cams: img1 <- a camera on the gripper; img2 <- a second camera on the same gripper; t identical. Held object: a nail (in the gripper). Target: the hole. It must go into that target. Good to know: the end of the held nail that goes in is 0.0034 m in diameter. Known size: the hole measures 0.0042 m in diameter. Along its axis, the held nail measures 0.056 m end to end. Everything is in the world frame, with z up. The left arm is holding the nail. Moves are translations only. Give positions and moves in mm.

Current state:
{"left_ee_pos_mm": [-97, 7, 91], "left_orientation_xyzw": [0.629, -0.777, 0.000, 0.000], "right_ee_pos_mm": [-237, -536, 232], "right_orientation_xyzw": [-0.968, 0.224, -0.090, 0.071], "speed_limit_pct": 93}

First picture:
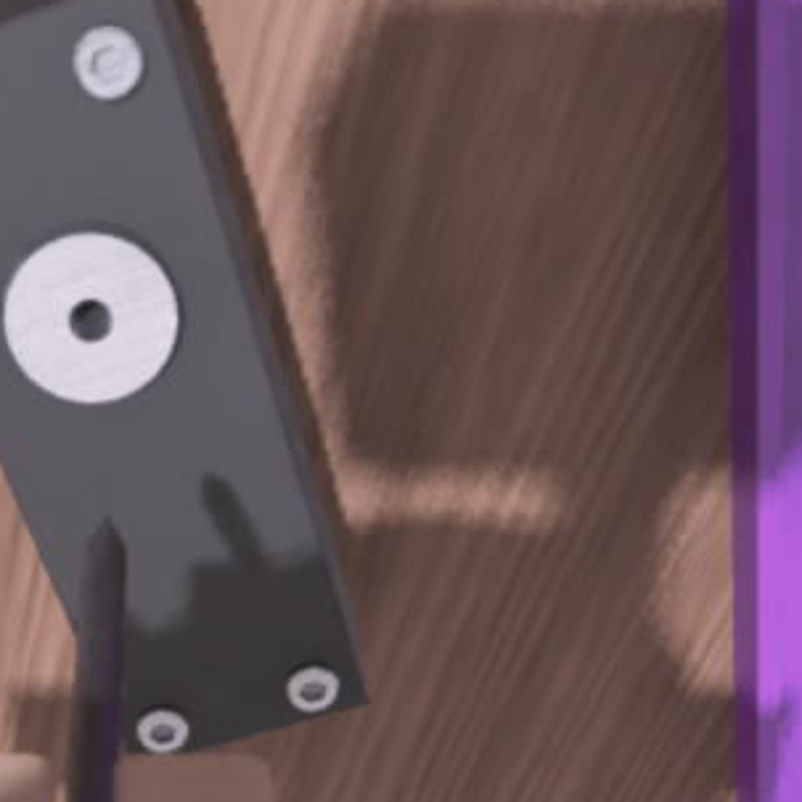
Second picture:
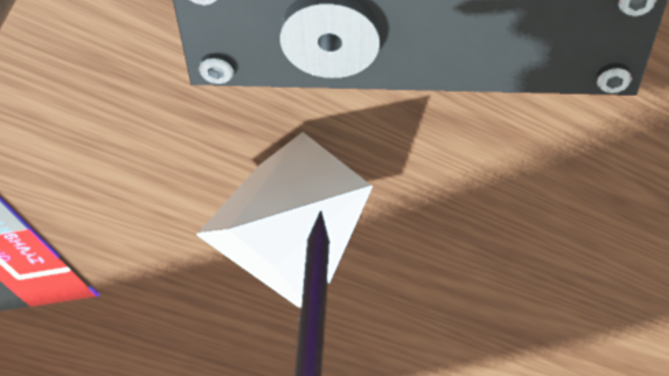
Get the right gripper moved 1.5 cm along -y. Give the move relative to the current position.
[0, -15, 0]
